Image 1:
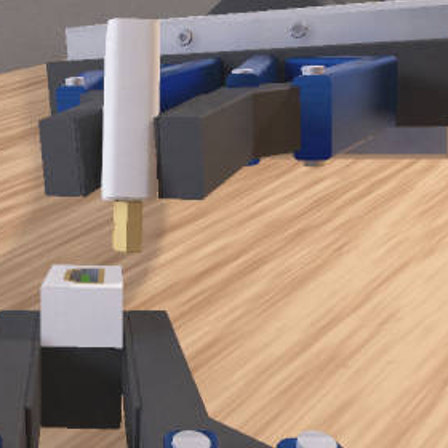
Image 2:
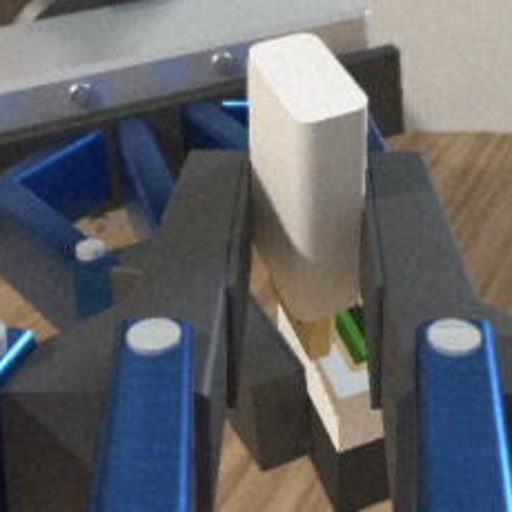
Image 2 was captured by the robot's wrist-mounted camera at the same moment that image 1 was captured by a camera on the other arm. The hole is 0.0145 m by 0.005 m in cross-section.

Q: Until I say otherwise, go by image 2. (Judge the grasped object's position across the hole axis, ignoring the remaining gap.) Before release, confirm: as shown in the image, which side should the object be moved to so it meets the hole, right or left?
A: Right
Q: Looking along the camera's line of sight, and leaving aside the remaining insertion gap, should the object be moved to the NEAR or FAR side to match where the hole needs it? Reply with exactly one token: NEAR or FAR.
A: FAR
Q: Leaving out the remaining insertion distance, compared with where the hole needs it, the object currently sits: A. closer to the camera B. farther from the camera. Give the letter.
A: A
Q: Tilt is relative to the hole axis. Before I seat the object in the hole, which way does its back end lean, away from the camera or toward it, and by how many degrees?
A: Toward the camera, by 4 degrees.
